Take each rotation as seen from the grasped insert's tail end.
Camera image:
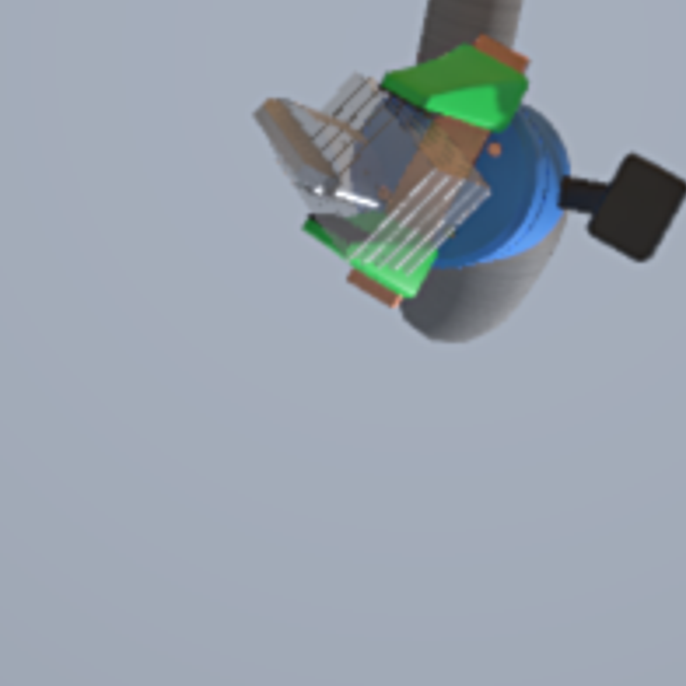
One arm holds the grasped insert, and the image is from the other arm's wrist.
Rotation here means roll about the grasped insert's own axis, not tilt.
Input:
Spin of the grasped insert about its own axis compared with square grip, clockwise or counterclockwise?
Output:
Counterclockwise

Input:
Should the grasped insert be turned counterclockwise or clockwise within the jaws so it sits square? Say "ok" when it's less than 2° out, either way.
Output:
Clockwise
